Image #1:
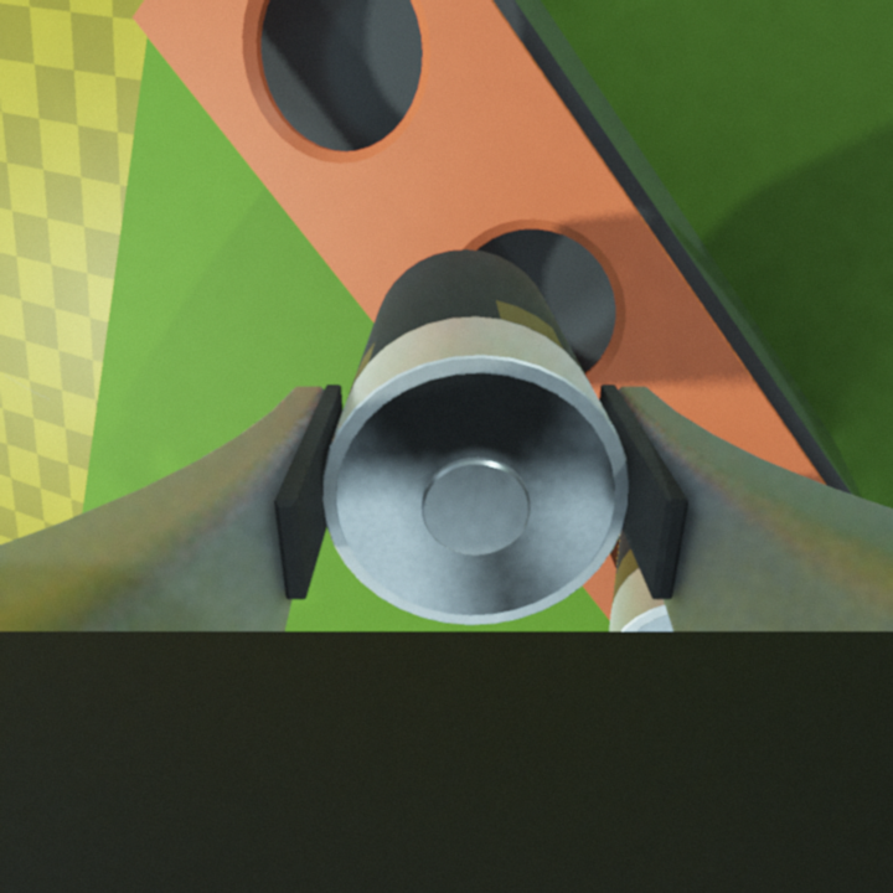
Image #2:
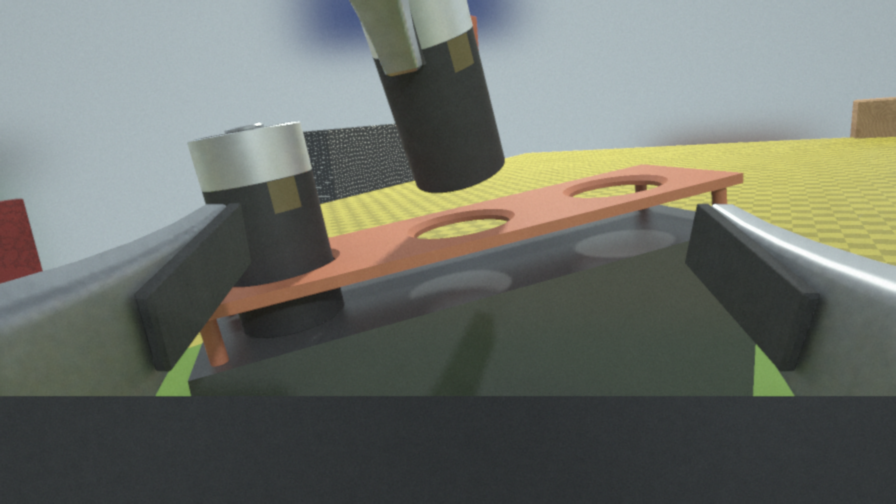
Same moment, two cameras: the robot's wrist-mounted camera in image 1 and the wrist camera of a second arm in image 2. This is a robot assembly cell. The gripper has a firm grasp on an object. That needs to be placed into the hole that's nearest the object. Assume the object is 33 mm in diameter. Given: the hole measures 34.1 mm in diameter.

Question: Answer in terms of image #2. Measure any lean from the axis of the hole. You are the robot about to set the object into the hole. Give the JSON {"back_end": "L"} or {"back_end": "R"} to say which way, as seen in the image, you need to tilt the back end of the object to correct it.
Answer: {"back_end": "R"}
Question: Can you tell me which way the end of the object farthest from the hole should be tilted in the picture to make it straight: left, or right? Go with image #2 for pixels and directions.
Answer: Right
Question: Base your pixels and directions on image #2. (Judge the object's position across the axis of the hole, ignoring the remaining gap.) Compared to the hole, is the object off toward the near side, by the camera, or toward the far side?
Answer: Toward the far side, 9.1 mm.
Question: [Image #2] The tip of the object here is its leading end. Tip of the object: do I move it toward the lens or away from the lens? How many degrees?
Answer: Toward the lens, 15°
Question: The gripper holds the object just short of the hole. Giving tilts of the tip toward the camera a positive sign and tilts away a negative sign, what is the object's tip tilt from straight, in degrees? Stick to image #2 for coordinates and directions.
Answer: -15°
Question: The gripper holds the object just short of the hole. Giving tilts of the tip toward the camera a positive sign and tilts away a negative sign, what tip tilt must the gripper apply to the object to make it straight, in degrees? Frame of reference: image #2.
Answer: +15°
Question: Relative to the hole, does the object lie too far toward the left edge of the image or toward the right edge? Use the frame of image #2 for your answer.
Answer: It lies too far toward the right edge.
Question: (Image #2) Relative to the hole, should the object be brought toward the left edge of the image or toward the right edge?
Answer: It should be brought toward the left edge.
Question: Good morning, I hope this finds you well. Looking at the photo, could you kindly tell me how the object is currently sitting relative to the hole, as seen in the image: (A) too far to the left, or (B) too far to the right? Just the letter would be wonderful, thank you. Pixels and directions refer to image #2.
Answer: B
